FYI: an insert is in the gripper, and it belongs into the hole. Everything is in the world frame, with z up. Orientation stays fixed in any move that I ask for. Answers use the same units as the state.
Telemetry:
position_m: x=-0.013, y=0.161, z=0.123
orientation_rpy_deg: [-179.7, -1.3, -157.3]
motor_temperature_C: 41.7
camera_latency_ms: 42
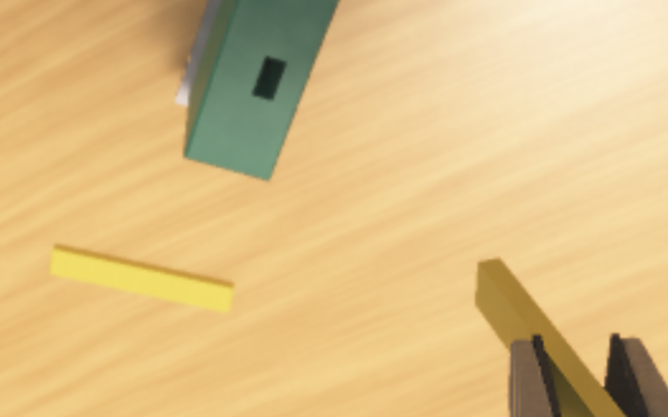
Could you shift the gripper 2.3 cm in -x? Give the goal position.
x=-0.036, y=0.161, z=0.123
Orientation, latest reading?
[-179.7, -1.3, -157.3]
